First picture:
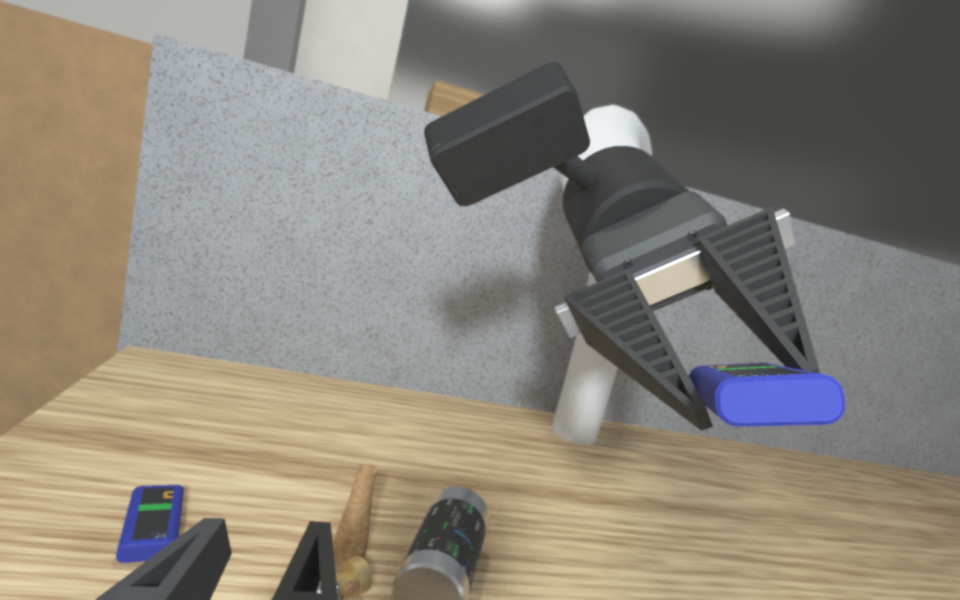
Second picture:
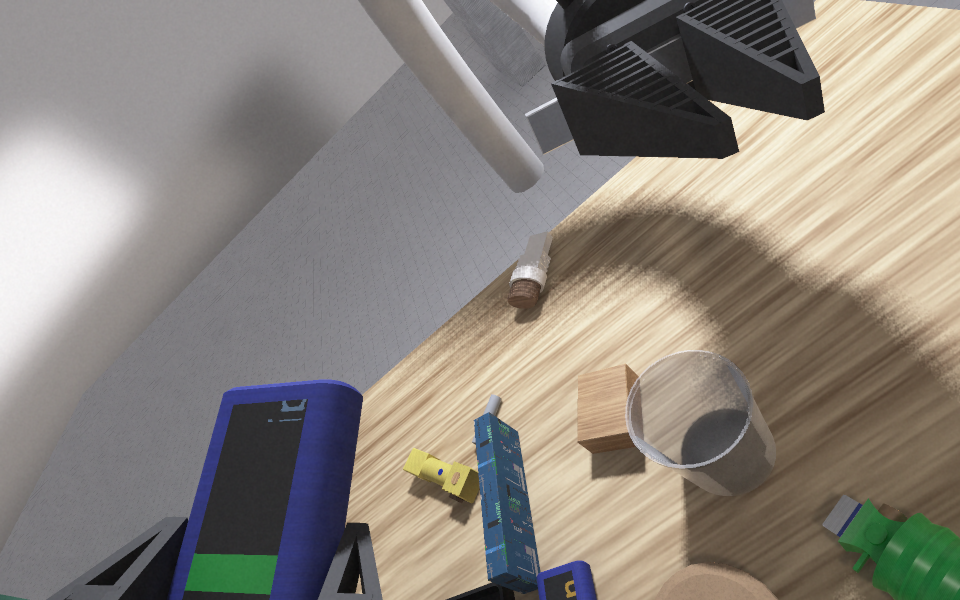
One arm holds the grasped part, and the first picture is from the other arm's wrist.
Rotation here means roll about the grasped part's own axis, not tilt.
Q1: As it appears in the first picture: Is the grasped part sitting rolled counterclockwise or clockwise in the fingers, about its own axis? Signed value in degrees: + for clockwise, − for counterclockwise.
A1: 19
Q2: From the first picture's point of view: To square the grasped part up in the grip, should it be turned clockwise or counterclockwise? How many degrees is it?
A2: counterclockwise, 19°
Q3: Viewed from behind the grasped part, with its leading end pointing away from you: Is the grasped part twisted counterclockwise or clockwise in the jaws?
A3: counterclockwise
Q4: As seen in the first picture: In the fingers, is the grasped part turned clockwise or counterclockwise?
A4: clockwise
